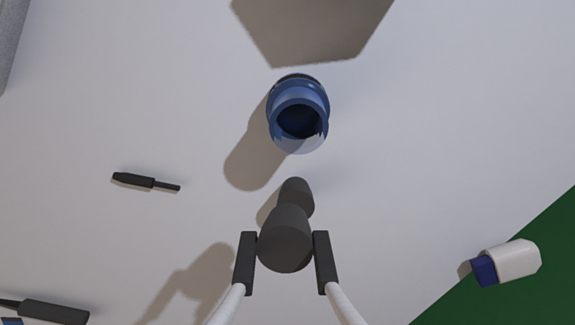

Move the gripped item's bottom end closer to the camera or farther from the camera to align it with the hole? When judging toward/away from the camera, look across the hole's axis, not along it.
Closer
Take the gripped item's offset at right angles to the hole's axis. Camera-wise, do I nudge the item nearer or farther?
nearer
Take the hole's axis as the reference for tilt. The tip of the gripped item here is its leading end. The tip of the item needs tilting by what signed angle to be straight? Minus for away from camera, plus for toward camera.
+3°
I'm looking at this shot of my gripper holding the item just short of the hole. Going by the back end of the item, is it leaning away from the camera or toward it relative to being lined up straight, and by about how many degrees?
Toward the camera, 3°
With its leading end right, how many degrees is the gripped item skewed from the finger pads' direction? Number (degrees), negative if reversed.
5
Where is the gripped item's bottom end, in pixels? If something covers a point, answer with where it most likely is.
[287, 220]
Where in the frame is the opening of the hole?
[298, 127]
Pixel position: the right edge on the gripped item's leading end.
[307, 220]
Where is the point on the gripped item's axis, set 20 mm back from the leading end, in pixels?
[284, 245]
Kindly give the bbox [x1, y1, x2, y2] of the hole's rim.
[274, 103, 322, 149]
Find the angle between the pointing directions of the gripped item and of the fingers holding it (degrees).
5°
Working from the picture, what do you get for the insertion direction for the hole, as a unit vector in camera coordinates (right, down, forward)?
[0.01, -0.42, 0.91]
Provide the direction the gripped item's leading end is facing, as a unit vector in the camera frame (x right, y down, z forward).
[0.07, -0.38, 0.92]
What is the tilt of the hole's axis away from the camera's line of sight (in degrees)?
19°
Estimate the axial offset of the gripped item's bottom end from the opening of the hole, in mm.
20.6 mm
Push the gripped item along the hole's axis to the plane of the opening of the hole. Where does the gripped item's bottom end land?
[288, 198]
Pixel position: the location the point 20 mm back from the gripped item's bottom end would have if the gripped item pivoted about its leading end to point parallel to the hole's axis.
[287, 247]
